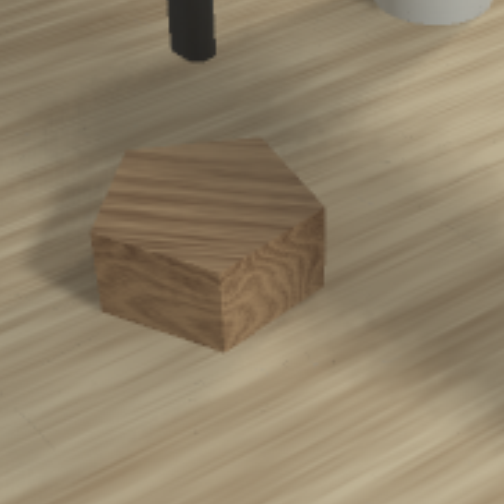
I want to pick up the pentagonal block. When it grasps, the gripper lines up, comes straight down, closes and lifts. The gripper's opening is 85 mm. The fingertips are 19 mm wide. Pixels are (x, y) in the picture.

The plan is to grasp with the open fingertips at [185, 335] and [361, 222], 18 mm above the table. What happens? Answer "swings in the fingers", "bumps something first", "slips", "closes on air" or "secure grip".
secure grip
